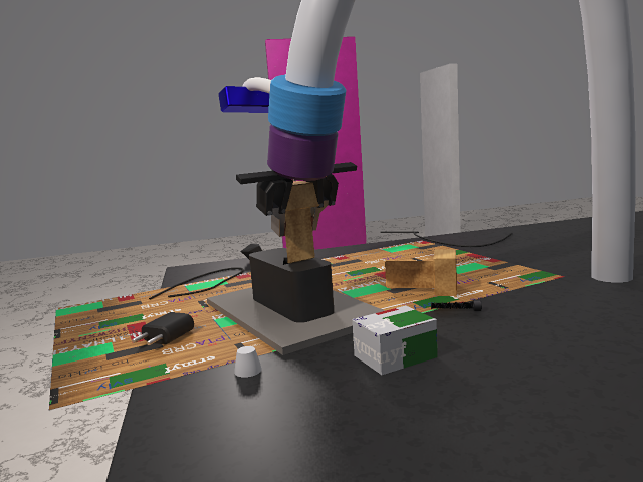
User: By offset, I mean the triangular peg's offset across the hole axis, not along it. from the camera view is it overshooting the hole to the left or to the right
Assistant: to the right
